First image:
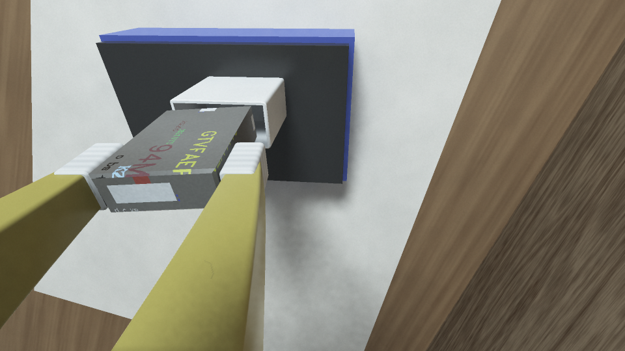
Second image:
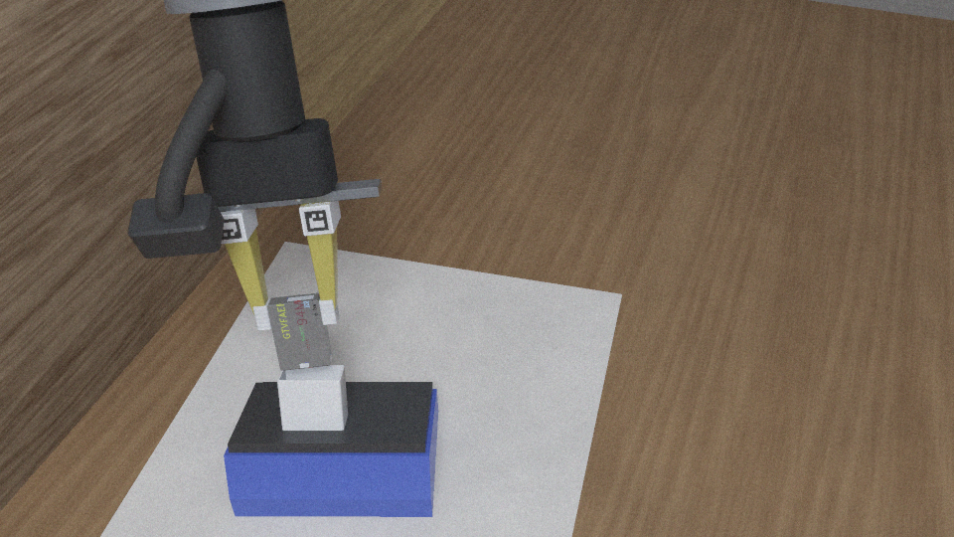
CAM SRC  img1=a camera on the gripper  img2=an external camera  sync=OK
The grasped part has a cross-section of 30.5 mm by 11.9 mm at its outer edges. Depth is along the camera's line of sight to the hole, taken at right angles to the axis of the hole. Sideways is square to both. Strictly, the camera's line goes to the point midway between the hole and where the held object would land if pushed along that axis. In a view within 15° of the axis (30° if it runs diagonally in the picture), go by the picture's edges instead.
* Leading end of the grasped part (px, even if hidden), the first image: [213, 123]
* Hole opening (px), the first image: [221, 125]
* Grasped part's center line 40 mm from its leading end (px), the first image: [165, 184]
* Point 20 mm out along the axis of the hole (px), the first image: [199, 147]
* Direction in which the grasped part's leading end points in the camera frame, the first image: [0.00, -0.56, 0.83]
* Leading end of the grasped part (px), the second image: [306, 364]
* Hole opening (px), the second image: [311, 372]
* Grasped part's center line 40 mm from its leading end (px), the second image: [295, 304]
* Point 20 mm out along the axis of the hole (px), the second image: [308, 343]
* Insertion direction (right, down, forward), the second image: [0.02, 0.92, 0.38]
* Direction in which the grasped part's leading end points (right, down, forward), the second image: [0.11, 0.92, 0.38]
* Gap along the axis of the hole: 8.5 mm
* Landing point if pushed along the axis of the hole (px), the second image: [308, 376]
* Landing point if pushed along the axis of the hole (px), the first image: [222, 114]
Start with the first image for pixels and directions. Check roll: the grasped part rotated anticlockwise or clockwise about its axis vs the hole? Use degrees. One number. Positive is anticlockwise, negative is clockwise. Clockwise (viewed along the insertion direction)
3
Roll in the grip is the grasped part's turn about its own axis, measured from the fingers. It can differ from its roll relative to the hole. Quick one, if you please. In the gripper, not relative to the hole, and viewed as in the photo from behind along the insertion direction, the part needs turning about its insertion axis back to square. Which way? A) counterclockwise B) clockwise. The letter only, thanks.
B
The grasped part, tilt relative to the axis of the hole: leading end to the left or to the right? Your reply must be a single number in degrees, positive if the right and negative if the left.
-4
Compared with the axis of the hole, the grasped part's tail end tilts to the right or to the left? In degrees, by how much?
Right, 4 deg
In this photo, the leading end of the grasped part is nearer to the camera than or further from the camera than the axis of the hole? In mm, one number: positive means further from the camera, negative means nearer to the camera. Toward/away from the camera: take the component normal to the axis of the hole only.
-3.8
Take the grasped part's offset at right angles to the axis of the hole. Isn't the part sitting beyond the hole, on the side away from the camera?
No
